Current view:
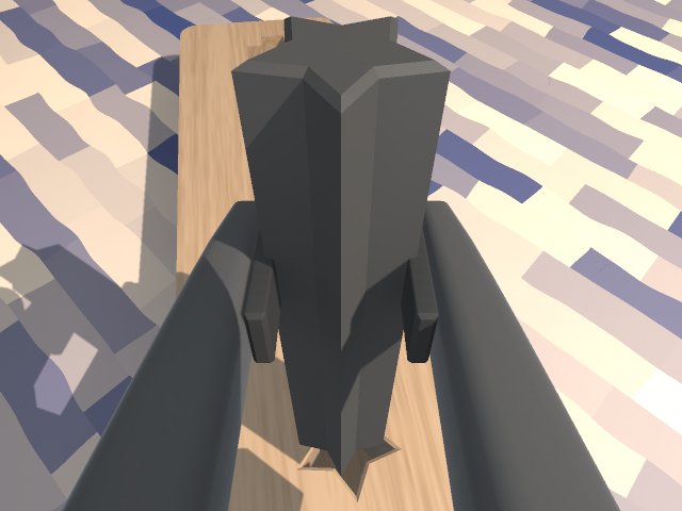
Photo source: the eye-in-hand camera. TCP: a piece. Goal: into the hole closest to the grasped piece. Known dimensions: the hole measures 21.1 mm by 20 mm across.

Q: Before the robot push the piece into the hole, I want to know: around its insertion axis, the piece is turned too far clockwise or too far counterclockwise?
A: Too far clockwise
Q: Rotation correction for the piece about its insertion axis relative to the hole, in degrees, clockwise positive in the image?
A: -11
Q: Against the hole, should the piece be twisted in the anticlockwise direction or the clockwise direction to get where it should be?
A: anticlockwise
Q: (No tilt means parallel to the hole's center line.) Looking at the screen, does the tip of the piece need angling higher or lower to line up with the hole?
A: Higher
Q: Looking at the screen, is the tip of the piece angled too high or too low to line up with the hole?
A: Too low
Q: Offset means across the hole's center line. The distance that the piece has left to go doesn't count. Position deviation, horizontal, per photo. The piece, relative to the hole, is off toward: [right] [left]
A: Left
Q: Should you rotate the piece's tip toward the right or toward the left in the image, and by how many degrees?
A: Toward the left, 2°
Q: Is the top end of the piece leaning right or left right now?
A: Left
